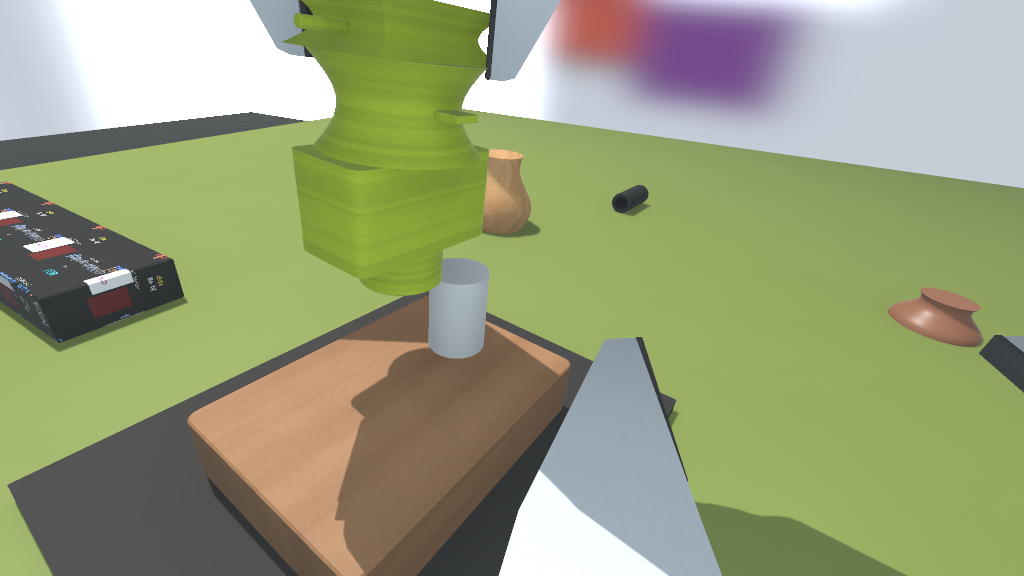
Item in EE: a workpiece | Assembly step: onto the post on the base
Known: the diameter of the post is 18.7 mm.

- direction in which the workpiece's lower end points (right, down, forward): [-0.12, 0.87, 0.47]
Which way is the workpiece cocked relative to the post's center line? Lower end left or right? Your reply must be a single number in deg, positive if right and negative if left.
-1
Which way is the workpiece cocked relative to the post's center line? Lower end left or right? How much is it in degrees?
left, 1°
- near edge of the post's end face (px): (461, 284)
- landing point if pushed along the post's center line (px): (401, 279)
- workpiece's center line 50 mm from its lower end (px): (400, 89)
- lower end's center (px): (401, 276)
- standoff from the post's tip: 1.0 mm
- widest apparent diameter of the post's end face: 60 px
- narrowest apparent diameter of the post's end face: 27 px
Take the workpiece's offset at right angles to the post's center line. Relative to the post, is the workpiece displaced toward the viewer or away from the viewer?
Toward the viewer
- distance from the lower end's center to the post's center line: 18.4 mm
